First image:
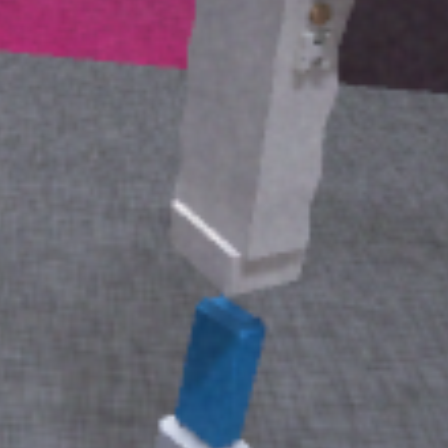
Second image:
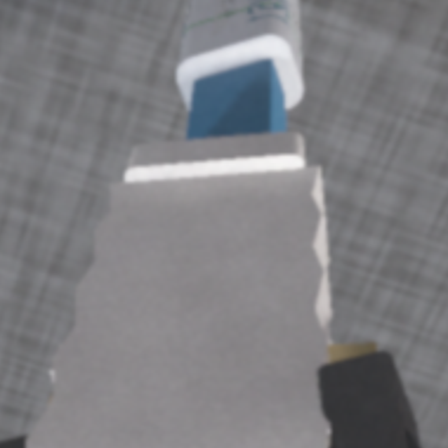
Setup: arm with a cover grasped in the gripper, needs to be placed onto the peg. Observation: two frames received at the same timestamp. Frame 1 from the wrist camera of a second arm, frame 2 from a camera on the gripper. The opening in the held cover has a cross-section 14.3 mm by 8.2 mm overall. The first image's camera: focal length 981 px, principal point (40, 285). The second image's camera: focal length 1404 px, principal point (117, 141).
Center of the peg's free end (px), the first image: (232, 308)
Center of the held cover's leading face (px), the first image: (232, 260)
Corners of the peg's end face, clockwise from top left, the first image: (201, 298), (222, 291), (264, 319), (243, 326)
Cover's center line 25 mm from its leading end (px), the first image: (247, 146)
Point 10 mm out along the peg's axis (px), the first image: (241, 267)
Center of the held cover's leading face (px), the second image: (222, 195)
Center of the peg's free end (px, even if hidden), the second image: (234, 175)
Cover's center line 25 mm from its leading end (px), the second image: (212, 275)
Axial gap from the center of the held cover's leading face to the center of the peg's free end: 12.7 mm
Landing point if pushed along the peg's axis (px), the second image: (225, 154)
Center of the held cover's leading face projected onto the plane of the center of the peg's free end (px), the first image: (221, 313)

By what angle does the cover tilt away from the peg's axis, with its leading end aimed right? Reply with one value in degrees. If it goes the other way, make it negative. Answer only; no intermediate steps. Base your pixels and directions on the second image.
1

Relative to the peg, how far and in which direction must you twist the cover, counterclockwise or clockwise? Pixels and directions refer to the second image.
Twist it 12° counterclockwise.

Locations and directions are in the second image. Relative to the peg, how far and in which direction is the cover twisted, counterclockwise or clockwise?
It's twisted 12° clockwise.

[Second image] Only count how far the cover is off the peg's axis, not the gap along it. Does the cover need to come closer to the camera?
No.

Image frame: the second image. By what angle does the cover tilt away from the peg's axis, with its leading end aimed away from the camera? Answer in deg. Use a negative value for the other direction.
5

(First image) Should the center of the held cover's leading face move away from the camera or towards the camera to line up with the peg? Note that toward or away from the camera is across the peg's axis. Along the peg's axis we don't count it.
Away

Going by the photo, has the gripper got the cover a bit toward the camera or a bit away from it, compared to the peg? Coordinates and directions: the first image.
A bit toward the camera, 2.9 mm.

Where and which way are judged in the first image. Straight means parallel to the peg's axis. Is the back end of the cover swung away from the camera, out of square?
No

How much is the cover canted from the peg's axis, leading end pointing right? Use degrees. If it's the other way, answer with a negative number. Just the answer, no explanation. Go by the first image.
3
